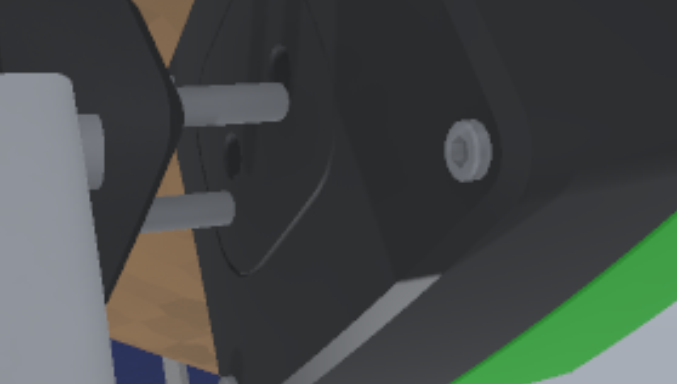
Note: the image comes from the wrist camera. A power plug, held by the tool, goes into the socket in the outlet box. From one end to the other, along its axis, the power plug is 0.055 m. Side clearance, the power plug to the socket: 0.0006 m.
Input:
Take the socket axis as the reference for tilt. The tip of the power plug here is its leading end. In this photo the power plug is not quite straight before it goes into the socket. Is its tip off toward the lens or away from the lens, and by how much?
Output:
Away from the lens, 7°
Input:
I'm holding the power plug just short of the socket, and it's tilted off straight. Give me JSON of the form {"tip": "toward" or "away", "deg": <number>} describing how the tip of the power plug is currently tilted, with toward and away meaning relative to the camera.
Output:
{"tip": "away", "deg": 7}
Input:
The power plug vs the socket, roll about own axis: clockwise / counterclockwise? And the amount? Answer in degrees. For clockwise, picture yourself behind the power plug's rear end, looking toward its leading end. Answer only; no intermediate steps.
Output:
counterclockwise, 11 deg
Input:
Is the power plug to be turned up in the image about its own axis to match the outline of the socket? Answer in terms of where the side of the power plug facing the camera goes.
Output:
no
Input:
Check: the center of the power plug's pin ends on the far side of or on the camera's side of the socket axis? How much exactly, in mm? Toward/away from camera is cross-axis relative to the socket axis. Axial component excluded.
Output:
camera's side, 2.2 mm
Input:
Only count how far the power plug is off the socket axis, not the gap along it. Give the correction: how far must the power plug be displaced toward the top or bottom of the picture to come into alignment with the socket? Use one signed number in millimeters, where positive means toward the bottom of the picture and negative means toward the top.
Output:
-5.0 mm
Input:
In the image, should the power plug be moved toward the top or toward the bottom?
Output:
Top
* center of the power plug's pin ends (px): (254, 157)
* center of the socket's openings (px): (254, 117)
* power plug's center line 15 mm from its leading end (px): (142, 166)
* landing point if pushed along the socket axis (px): (263, 157)
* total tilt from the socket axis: 7 deg
